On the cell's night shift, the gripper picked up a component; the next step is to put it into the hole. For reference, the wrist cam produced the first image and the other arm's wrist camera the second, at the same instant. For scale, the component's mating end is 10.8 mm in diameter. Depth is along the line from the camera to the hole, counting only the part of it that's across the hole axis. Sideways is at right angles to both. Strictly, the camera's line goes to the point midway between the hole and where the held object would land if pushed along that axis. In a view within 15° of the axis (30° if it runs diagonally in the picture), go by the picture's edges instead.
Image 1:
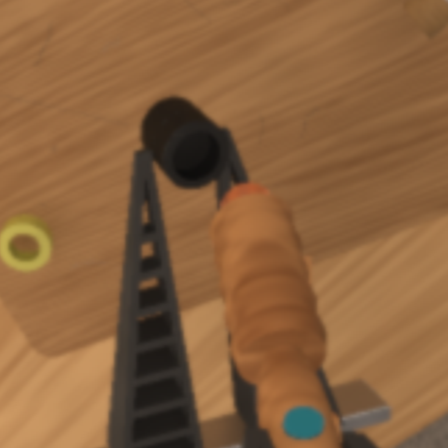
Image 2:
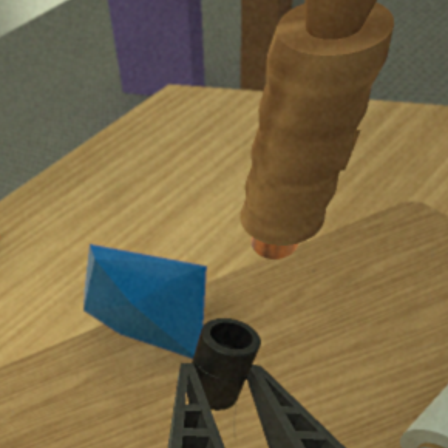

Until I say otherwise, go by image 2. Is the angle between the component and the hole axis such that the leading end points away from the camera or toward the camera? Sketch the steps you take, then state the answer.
If it were straight, the component would be seen about 64° from end-on
It's seen about 45° from end-on
Its back end leans 64 - 45 = 19° toward the camera, so its leading end points away from the camera
Answer: Away
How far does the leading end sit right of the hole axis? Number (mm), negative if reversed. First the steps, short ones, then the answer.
Leading end at (273, 243), hole at (231, 335)
Gap along the axis ≈ 30.1 mm
Pushed straight in, it lands at (238, 338)
Its miss has a component of 7.7 px right
Scale that way ≈ 3.58 px/mm
Offset = 7.7 / 3.58 = 2.2 mm
Answer: 2.2
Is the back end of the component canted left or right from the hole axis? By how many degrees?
4° left
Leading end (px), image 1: (245, 202)
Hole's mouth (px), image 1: (196, 156)
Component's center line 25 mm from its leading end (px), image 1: (263, 280)
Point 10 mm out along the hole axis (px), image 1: (208, 169)
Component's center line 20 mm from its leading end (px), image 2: (293, 171)
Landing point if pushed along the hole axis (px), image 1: (204, 159)
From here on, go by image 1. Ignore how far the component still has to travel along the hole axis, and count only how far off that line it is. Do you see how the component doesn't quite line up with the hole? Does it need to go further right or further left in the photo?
It needs to go further left.
